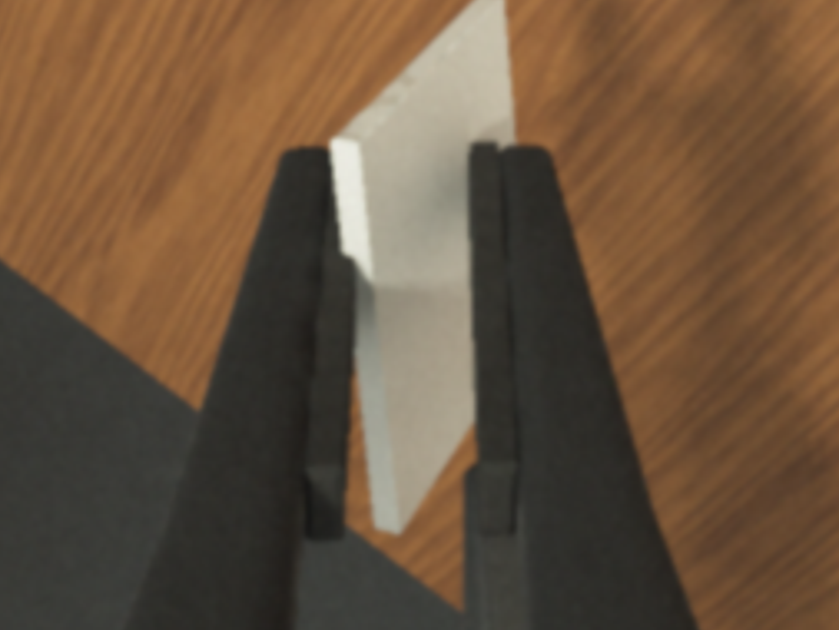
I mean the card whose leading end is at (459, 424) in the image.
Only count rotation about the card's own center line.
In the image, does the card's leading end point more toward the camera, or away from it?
away
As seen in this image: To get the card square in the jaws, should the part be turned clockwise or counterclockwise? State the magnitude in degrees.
counterclockwise, 27.3°
